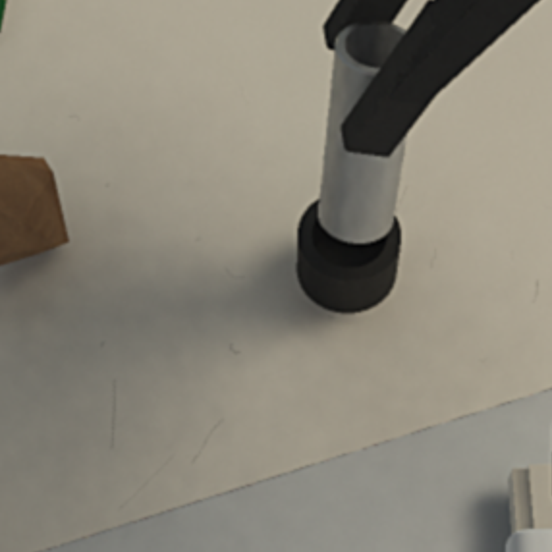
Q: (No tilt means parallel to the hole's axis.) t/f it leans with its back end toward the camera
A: false

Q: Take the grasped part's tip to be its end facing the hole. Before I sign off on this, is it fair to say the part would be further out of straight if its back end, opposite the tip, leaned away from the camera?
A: Yes

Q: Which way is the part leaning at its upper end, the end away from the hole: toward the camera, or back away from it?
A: Back away from it

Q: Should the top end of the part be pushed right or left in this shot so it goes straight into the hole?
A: Left.

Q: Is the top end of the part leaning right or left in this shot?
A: Right.

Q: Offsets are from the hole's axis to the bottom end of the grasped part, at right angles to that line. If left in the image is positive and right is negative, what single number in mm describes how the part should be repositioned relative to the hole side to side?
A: +1 mm
